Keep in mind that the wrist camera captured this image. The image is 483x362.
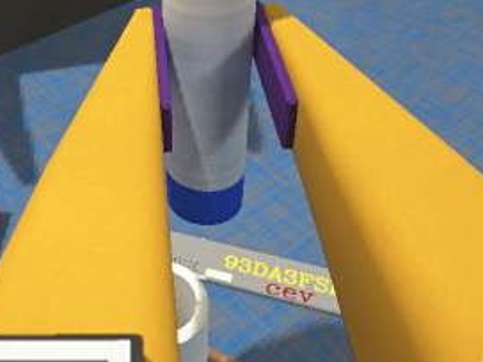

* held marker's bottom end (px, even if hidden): [204, 200]
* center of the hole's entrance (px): [158, 299]
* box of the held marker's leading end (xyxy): [171, 177, 237, 225]
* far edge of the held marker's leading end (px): [203, 177]
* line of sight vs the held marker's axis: 45°
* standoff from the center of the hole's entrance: 28.4 mm
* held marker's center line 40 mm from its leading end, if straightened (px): [207, 42]
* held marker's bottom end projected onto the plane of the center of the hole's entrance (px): [202, 285]
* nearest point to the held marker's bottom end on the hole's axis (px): [155, 215]
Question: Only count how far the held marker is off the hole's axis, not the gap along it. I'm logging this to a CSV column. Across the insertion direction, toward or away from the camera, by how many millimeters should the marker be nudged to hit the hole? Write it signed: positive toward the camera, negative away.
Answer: 4.7
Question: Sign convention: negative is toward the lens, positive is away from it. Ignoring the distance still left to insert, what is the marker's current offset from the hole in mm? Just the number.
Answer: 4.7
